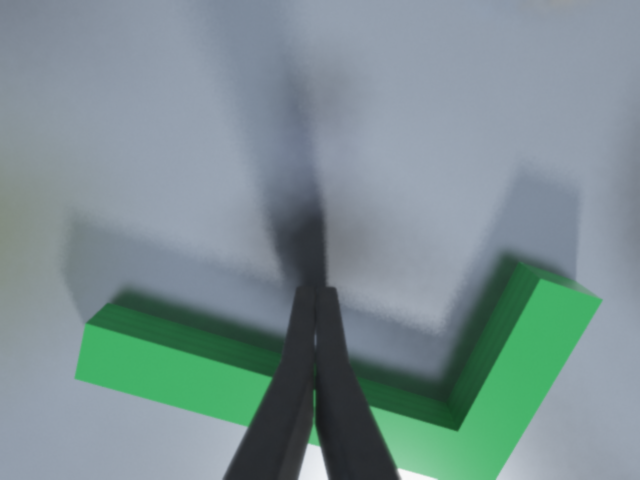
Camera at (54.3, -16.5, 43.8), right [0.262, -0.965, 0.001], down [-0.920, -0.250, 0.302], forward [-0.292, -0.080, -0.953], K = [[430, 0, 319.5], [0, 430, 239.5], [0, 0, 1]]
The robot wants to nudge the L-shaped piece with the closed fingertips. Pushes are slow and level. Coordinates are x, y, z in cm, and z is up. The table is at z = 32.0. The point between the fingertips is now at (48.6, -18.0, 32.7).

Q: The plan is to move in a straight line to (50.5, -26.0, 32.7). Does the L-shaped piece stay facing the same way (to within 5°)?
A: No.
